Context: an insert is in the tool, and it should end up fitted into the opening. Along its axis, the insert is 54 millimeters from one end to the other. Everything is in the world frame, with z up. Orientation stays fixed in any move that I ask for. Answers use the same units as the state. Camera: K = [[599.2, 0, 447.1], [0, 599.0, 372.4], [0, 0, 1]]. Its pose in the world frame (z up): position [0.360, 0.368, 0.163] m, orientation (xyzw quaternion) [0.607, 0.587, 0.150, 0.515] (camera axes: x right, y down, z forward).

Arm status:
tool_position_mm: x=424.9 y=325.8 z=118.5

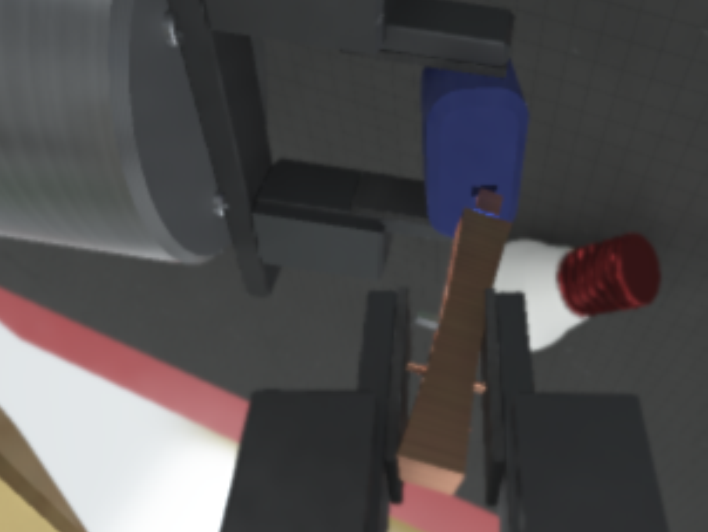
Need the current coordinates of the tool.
x=424.9 y=325.8 z=118.5

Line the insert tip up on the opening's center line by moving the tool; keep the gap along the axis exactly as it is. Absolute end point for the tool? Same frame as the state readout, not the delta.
x=428.3 y=324.9 z=119.0
